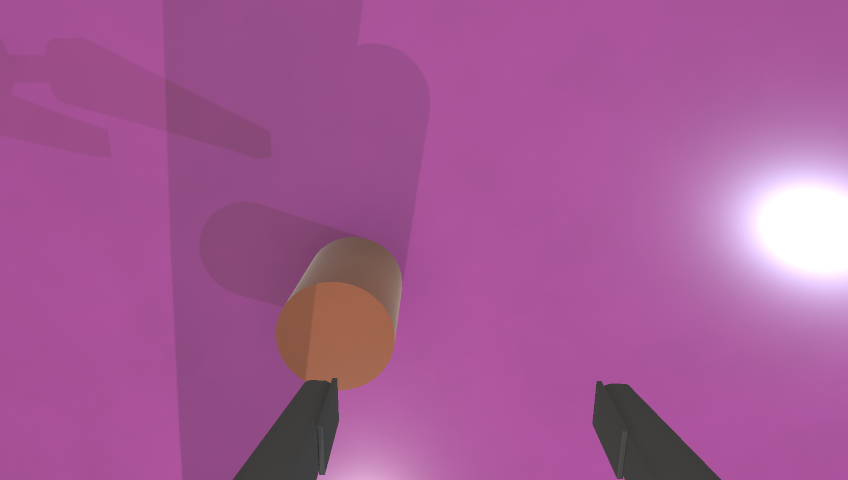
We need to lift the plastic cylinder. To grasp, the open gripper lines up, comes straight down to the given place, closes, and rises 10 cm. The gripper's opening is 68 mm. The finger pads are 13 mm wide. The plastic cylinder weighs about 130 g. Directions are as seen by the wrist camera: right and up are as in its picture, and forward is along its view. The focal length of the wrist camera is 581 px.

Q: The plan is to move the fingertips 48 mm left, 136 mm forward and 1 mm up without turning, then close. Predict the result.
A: It's held firmly, and lifts cleanly.

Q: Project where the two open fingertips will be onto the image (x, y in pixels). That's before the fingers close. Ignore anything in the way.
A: [282, 322] and [418, 324]

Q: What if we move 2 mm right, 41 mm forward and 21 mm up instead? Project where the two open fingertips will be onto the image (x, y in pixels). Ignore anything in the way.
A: [361, 302] and [564, 304]

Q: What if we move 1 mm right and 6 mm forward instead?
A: [344, 393] and [590, 396]

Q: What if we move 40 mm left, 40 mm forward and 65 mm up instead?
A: [236, 171] and [439, 173]

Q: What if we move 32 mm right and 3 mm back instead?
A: [458, 402] and [719, 405]
